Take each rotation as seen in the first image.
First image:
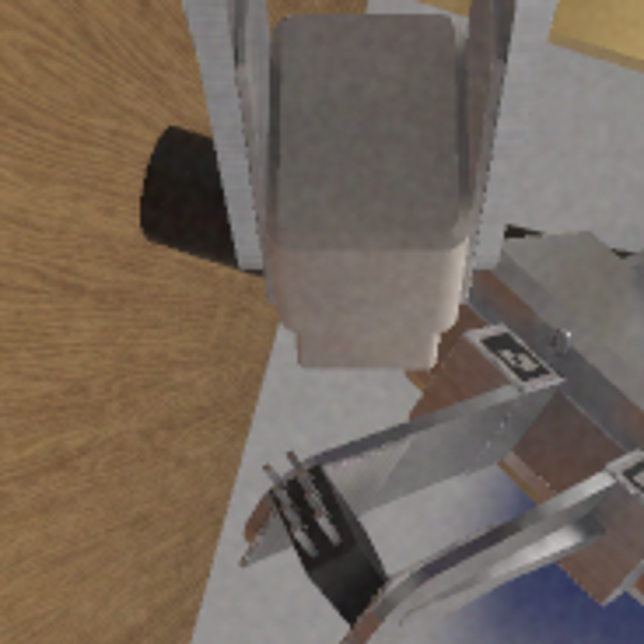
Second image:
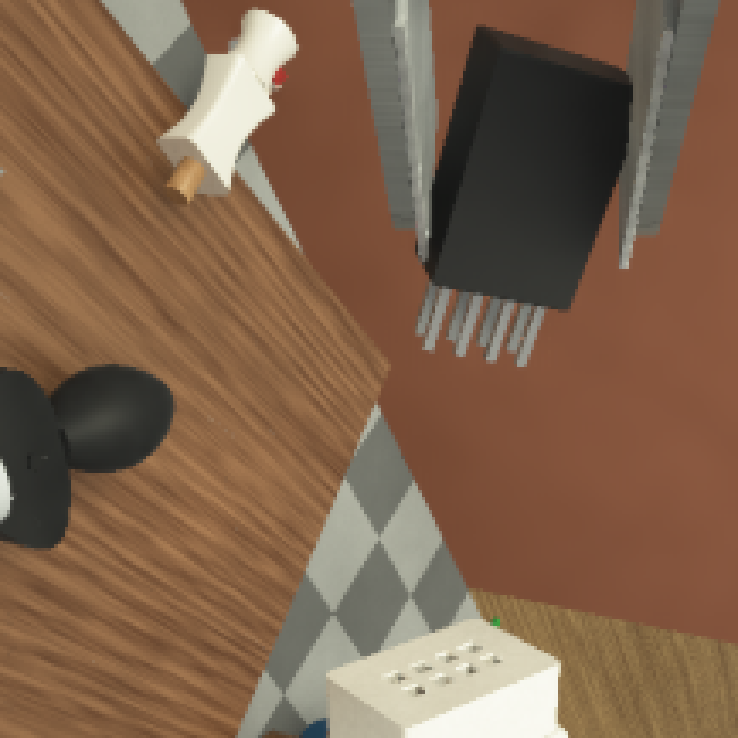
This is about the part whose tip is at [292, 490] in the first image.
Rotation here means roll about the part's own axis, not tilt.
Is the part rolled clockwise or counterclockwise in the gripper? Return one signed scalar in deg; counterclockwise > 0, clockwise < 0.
-18
